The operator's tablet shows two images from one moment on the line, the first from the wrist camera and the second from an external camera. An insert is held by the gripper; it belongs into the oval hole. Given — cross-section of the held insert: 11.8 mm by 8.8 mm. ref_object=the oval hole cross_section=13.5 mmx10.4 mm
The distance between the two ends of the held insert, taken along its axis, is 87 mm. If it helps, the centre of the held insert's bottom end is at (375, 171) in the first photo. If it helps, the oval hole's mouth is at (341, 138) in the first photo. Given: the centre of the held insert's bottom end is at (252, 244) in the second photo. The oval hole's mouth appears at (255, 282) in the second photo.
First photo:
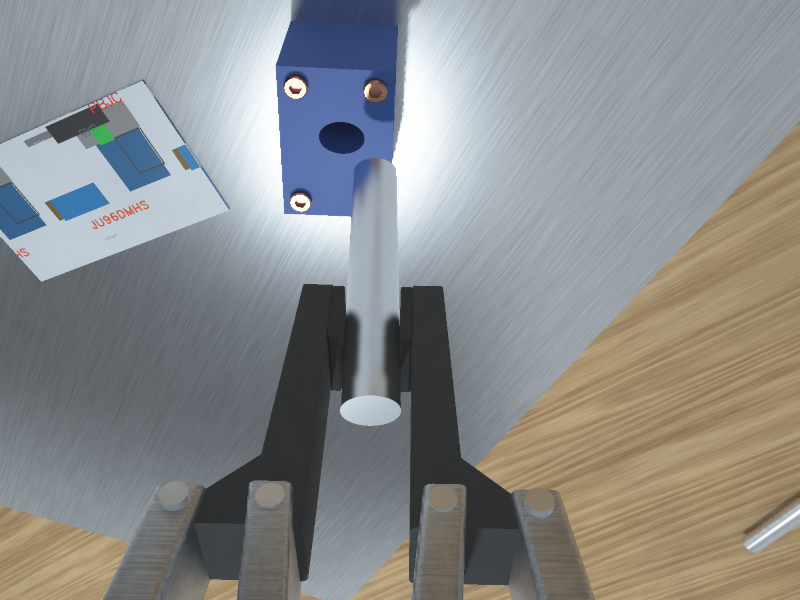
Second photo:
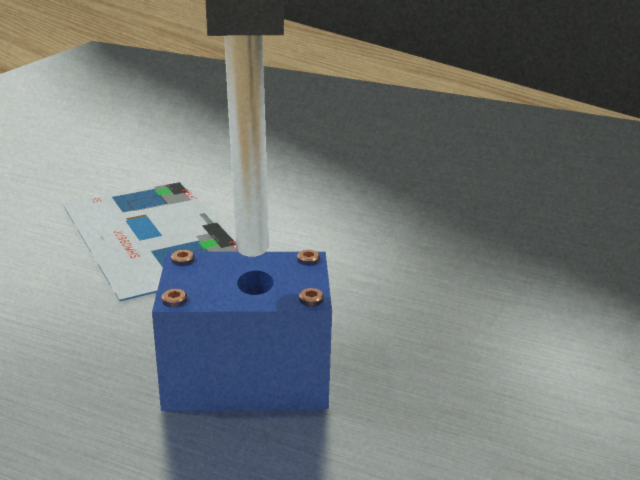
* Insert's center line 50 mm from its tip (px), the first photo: (372, 288)
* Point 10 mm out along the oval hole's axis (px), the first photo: (339, 154)
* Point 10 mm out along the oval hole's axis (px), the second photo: (254, 252)
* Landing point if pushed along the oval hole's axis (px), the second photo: (253, 302)
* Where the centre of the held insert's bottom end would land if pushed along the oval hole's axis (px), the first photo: (377, 140)

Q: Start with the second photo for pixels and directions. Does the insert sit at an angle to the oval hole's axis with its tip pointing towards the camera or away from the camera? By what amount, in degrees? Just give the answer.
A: Away, 2 degrees

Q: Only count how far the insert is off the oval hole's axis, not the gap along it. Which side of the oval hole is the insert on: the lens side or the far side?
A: the lens side

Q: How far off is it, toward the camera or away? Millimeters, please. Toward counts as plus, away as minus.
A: +10.6 mm

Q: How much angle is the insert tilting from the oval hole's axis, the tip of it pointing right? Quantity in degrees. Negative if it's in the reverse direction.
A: 1

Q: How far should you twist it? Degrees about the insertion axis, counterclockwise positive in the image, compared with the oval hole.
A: -2

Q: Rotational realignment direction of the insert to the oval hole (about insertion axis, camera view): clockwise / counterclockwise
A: clockwise

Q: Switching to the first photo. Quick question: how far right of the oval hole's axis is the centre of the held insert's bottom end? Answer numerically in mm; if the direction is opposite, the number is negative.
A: 10.6

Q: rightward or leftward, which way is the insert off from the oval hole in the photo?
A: rightward
